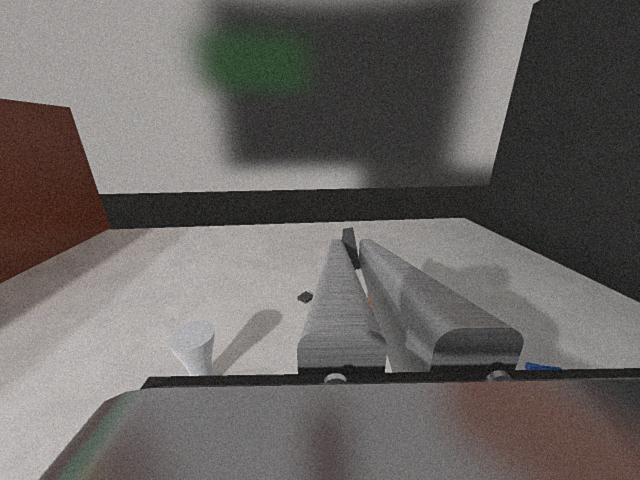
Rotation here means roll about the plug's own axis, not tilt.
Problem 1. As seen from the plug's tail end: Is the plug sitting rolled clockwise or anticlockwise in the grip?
anticlockwise

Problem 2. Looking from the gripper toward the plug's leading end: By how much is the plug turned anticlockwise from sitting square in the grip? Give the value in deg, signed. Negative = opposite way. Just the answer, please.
13
